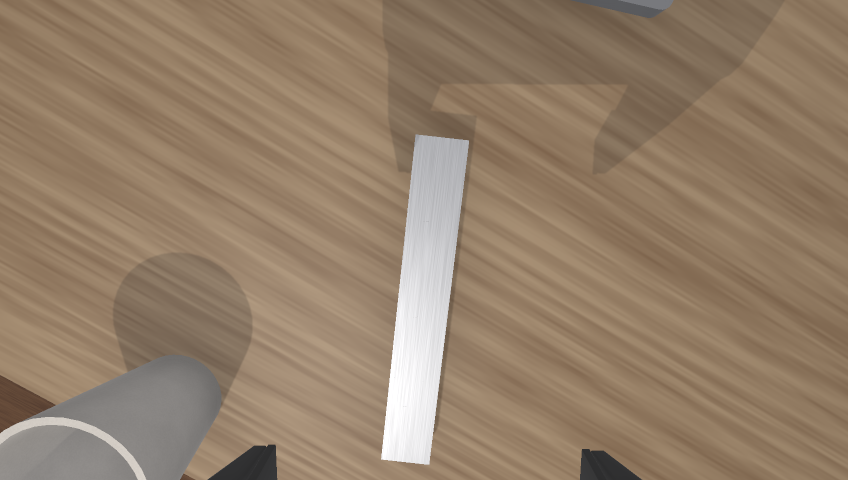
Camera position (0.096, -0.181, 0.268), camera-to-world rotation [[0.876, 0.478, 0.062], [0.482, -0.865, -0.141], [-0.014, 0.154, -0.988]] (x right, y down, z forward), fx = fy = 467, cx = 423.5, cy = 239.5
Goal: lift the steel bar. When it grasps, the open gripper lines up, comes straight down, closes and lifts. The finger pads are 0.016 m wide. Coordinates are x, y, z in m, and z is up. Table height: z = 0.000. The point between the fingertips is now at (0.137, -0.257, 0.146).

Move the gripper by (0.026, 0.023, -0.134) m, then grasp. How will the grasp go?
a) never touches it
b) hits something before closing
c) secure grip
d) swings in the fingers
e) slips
b

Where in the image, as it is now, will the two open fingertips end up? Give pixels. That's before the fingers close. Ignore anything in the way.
(412, 305) and (565, 307)

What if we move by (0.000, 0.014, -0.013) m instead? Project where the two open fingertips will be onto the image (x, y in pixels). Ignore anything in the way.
(310, 407) and (589, 411)
